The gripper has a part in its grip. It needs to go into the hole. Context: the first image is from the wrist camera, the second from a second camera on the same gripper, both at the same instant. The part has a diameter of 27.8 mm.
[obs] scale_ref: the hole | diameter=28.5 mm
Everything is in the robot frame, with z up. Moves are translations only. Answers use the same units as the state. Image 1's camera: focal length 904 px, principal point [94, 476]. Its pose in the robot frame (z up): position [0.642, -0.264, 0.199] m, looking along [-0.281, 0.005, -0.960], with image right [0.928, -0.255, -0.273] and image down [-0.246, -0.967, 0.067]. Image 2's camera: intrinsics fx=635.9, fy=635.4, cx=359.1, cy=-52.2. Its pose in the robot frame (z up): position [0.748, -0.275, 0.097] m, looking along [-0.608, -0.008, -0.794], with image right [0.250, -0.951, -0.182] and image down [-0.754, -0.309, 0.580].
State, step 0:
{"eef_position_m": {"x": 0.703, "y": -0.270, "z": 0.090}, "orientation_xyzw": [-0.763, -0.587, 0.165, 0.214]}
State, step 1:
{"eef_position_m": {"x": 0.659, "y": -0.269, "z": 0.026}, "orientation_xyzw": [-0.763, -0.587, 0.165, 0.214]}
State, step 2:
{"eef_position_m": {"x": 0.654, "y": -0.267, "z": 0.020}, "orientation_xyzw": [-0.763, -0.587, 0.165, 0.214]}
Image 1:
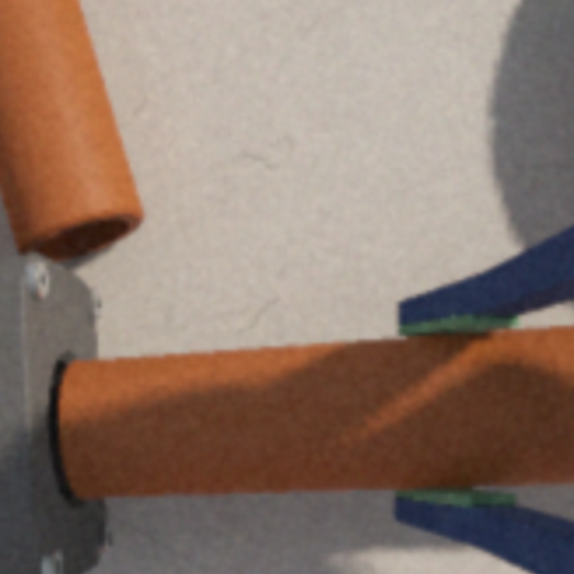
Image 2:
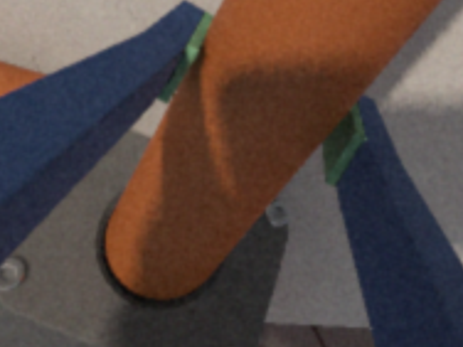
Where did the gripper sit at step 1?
{"x": 0.659, "y": -0.269, "z": 0.026}
